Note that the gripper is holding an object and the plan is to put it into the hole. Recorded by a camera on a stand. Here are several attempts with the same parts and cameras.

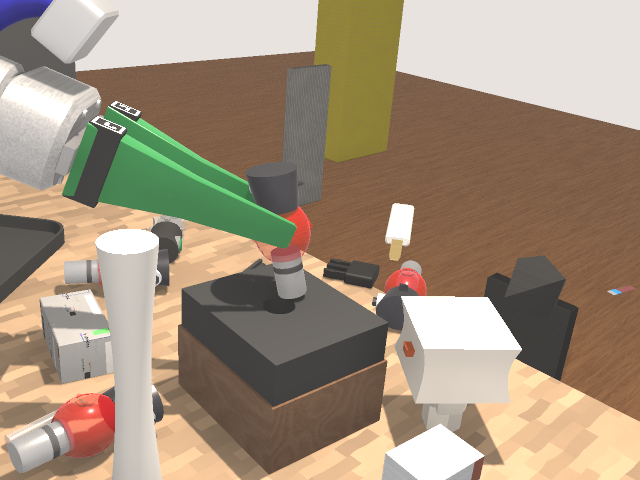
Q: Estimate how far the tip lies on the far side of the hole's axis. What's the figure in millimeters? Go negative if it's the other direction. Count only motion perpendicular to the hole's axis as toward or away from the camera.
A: 13.0
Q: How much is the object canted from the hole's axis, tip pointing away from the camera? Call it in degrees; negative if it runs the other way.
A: -3.8
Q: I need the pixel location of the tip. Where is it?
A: (292, 292)
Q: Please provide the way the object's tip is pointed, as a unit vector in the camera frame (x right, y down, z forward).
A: [0.14, 0.93, 0.34]

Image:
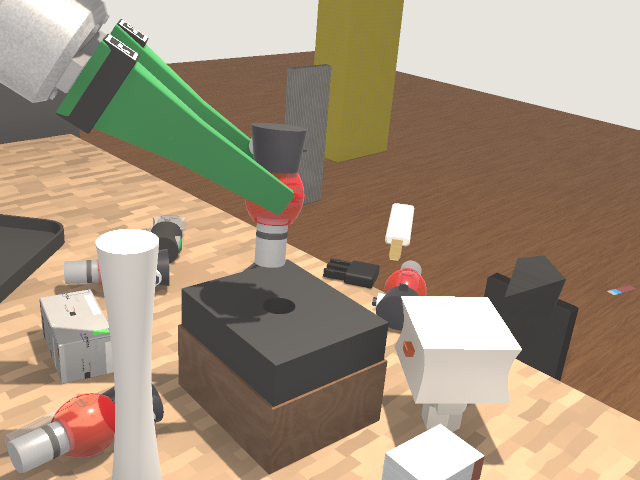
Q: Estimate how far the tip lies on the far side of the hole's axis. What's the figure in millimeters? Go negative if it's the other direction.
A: -0.4
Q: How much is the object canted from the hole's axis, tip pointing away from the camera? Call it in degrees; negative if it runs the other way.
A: -9.1
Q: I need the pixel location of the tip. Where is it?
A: (269, 263)
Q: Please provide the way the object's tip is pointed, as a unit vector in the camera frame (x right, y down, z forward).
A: [-0.08, 0.96, 0.26]

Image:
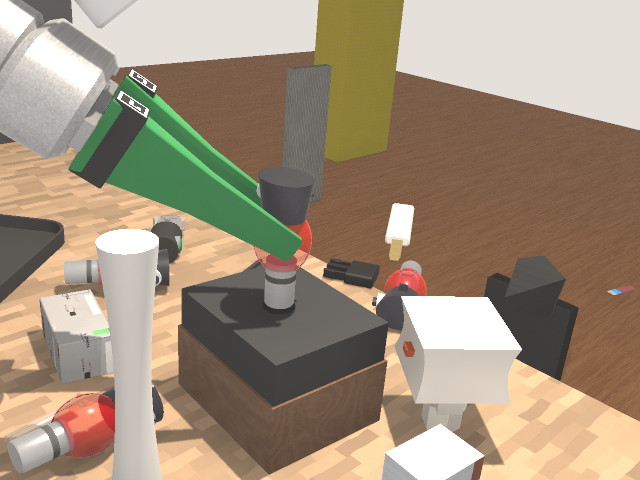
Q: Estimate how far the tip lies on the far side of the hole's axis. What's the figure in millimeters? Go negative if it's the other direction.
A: 0.0
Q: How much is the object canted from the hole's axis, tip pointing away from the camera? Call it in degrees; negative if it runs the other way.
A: 0.0
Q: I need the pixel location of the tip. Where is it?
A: (279, 301)
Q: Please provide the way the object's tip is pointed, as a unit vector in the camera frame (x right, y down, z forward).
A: [-0.07, 0.91, 0.41]

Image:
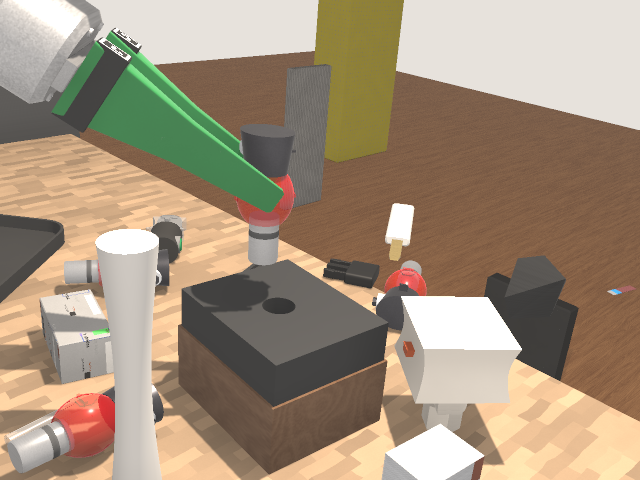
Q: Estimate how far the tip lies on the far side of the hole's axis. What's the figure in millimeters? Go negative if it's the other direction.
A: 13.6
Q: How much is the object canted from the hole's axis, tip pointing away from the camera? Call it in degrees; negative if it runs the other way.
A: -2.9
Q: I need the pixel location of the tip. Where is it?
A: (262, 259)
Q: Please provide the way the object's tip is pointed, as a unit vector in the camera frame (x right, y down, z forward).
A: [-0.06, 0.93, 0.36]

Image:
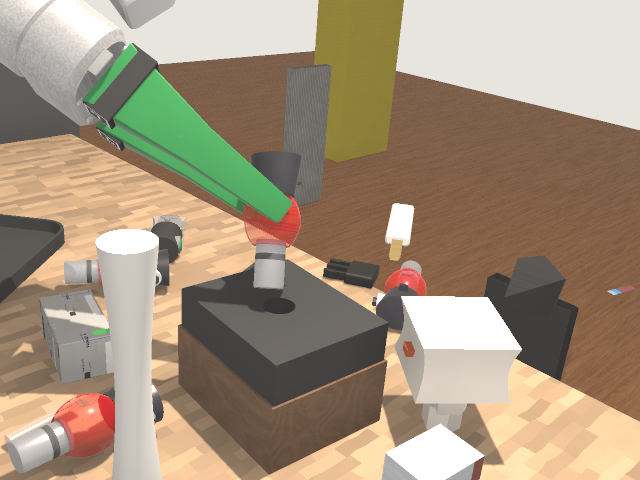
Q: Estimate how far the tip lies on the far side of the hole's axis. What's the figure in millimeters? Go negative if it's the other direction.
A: -0.5
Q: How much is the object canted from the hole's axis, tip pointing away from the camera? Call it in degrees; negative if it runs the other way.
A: -30.7
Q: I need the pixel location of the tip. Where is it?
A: (268, 288)
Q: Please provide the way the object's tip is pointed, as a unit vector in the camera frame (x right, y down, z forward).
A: [-0.05, 0.99, -0.12]

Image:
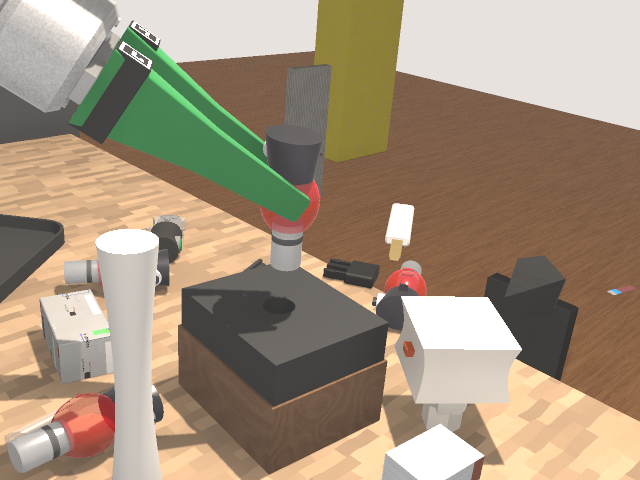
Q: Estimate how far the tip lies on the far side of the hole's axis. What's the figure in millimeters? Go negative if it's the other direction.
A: 0.3
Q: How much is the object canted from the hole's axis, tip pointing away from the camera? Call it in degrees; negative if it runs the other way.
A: 2.5
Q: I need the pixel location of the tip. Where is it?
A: (285, 264)
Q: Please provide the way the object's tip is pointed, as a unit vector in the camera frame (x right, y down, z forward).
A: [-0.08, 0.89, 0.44]

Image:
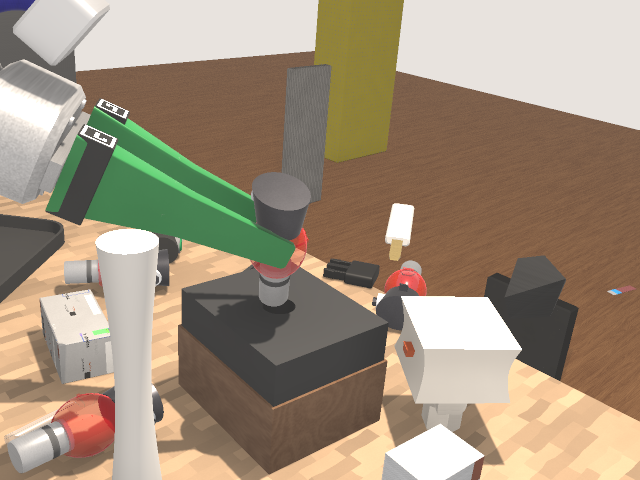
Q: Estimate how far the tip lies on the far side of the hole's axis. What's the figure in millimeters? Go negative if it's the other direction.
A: 3.2
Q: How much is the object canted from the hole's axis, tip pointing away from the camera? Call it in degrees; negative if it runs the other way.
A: 16.5
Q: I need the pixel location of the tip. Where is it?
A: (273, 296)
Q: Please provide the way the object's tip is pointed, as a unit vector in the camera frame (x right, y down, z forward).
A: [-0.10, 0.76, 0.65]

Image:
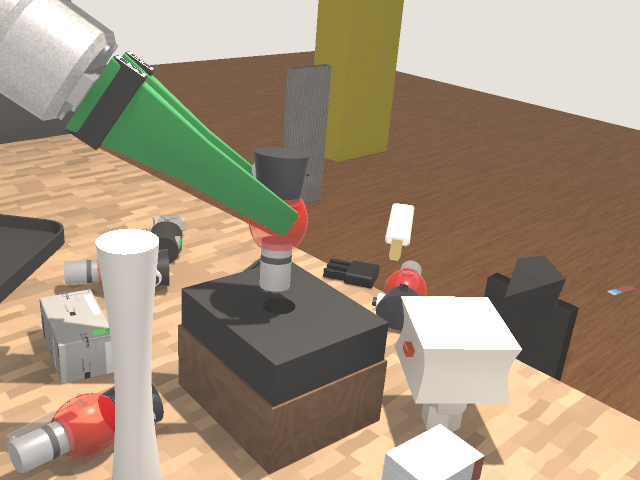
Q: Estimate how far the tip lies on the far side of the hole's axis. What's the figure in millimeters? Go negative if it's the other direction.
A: -3.0
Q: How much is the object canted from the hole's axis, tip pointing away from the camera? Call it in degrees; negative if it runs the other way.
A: -7.7
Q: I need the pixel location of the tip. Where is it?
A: (274, 286)
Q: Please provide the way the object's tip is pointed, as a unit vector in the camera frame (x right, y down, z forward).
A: [-0.07, 0.96, 0.28]
